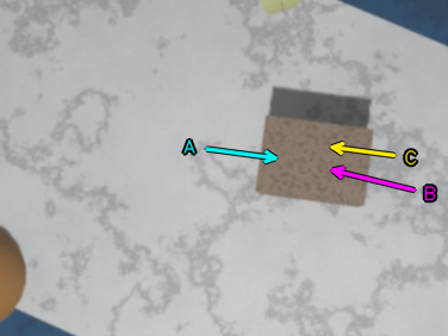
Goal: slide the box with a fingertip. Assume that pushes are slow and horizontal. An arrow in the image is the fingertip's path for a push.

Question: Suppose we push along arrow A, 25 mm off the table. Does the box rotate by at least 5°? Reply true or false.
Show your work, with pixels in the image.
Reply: The push goes from [207, 149] to [275, 158].
In the image, it goes mostly right.
The center of mass is at [314, 163].
The push's line passes through the center of mass.
Pushing right, through the center of mass, slides it with almost no turn.
Answer: false
